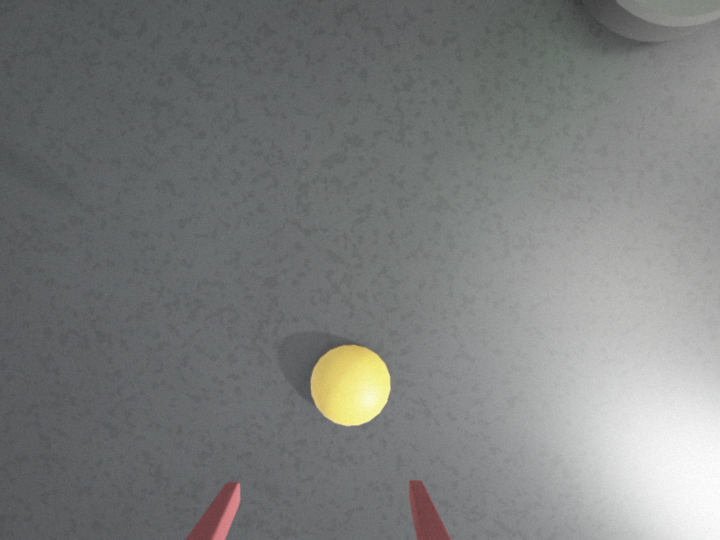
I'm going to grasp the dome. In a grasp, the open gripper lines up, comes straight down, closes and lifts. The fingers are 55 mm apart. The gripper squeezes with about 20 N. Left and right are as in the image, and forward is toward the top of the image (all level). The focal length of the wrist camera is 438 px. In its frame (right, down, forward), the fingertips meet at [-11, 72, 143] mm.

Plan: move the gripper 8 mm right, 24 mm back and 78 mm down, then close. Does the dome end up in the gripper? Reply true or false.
false

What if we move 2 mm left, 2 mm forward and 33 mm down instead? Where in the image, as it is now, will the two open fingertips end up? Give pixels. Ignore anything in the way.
[257, 435] and [394, 434]

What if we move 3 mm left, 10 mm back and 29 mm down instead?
[251, 469] and [390, 468]

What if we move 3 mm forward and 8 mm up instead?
[232, 499] and [412, 497]

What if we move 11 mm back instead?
[241, 522] and [408, 520]

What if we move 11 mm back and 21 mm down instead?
[255, 483] and [401, 482]

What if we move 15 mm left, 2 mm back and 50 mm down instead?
[235, 425] and [361, 424]

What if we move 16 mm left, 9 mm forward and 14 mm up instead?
[169, 493] and [359, 491]
